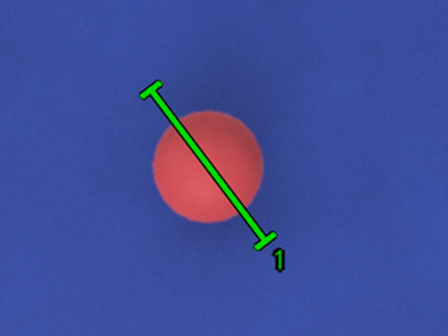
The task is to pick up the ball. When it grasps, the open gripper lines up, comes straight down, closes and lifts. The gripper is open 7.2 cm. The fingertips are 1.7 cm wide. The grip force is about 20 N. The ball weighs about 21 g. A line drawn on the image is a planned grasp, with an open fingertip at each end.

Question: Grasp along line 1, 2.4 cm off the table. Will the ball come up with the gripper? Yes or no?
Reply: Yes
